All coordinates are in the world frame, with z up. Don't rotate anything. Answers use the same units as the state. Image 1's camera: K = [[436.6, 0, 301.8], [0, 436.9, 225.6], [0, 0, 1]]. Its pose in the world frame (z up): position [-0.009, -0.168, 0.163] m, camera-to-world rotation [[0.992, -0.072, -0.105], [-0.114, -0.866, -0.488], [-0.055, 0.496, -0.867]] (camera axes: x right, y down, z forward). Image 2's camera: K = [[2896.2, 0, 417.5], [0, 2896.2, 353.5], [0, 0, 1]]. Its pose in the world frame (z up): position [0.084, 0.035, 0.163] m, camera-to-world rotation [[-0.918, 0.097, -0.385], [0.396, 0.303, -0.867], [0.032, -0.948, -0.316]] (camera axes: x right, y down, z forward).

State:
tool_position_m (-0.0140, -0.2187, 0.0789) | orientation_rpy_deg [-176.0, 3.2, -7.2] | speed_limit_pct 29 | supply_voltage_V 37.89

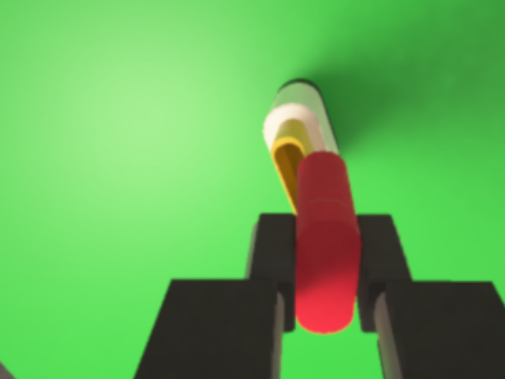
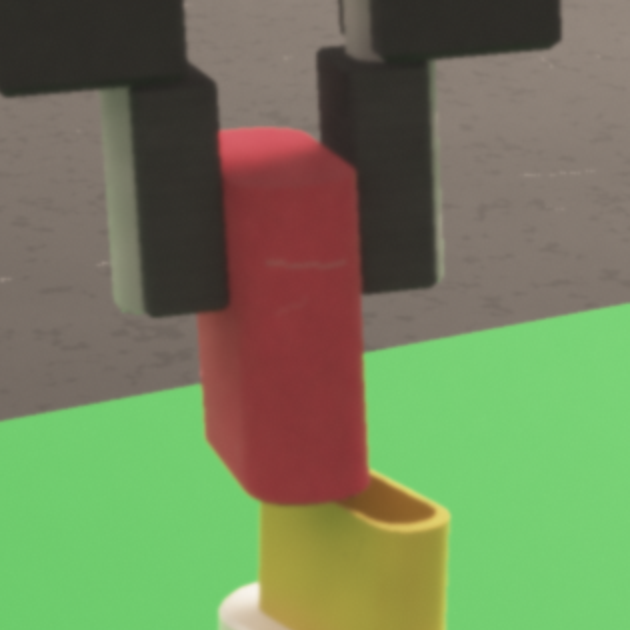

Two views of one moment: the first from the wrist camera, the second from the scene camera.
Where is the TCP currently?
(-0.0140, -0.2187, 0.0789)
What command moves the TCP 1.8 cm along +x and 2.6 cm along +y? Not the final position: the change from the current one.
(0.0180, 0.0260, 0.0000)
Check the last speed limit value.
29%
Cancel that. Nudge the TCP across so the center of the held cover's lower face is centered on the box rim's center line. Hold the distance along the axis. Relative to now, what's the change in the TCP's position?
(-0.0052, 0.0054, 0.0000)
